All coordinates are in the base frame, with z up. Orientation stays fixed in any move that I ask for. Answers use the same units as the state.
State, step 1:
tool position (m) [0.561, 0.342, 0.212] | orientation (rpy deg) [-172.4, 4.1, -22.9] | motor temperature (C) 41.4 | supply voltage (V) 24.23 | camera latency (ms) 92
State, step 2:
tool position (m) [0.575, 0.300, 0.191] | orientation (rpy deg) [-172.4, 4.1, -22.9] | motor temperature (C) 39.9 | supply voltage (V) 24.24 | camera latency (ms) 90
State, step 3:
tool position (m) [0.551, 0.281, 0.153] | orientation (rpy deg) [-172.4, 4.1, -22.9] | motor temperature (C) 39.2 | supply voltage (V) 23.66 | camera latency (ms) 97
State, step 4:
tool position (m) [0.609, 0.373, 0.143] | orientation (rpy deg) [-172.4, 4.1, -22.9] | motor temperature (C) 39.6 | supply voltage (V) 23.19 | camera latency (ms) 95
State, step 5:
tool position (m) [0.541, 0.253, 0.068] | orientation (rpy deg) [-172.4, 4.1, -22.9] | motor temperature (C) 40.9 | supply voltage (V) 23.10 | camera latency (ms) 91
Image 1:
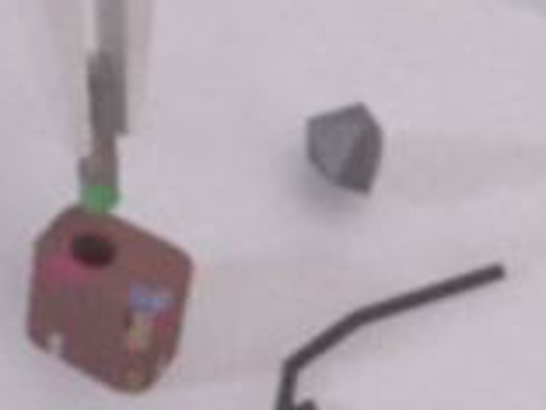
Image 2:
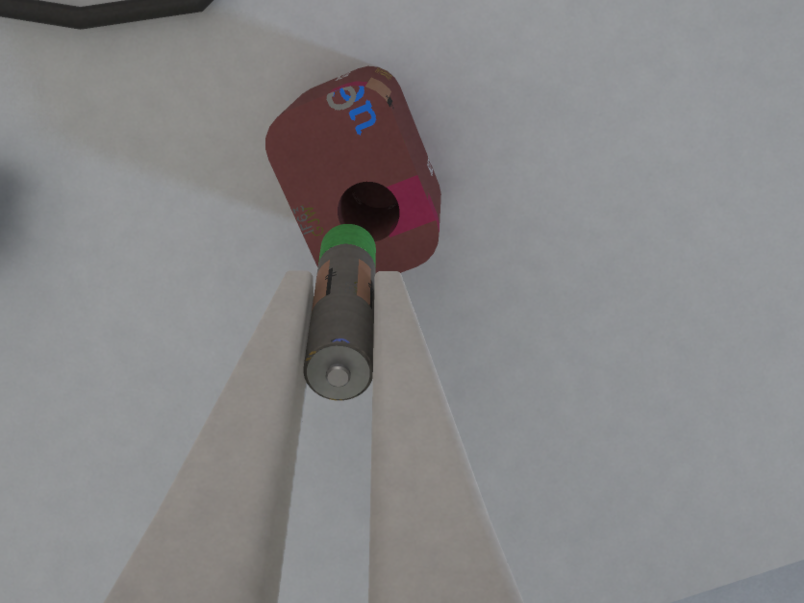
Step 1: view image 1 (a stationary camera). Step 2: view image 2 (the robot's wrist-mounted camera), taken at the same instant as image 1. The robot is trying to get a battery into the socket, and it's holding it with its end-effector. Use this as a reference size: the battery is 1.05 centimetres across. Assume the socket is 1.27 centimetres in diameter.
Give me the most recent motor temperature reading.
40.9 C

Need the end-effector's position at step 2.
[0.575, 0.300, 0.191]
